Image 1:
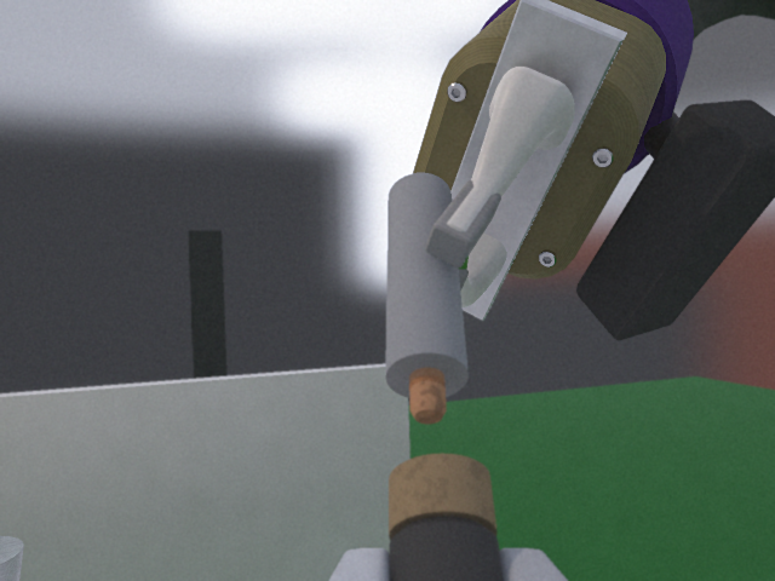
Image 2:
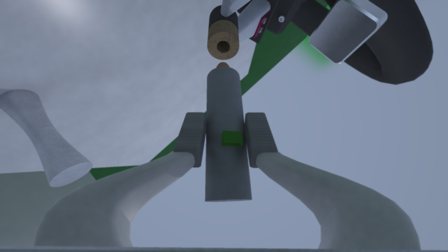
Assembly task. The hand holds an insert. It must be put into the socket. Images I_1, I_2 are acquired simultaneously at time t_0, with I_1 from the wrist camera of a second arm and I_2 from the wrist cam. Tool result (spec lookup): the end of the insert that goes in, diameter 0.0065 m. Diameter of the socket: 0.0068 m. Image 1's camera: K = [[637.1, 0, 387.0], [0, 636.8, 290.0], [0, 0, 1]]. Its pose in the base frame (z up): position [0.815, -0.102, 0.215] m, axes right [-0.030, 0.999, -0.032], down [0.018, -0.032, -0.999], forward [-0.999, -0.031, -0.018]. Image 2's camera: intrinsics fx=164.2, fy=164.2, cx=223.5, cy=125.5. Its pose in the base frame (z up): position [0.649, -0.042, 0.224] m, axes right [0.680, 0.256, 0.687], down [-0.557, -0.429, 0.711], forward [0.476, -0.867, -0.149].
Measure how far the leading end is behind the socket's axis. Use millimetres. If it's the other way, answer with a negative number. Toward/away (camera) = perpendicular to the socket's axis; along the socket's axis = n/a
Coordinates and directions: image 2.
1.2
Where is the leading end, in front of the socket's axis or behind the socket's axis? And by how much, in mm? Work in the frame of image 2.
Behind, 1.2 mm
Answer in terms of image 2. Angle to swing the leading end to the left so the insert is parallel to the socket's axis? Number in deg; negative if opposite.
-2
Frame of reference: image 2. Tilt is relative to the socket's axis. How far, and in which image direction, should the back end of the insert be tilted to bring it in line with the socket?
2° to the left
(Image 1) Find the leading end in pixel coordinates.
(428, 416)
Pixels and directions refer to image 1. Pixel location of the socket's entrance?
(439, 479)
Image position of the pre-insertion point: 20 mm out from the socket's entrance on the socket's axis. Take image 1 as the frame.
(433, 380)
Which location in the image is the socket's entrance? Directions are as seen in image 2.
(223, 47)
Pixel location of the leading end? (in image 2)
(222, 66)
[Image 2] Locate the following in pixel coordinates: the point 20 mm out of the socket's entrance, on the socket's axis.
(222, 76)
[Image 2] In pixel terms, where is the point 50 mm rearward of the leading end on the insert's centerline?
(227, 169)
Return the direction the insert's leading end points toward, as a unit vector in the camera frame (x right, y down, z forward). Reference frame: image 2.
[-0.03, -0.89, 0.45]
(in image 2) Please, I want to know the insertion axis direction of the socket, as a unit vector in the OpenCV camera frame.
[0.01, -0.90, 0.45]
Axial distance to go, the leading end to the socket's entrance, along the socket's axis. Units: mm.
12.0 mm
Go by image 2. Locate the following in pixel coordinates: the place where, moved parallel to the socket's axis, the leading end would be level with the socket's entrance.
(223, 49)
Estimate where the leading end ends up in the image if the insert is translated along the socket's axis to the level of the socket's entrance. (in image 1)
(431, 479)
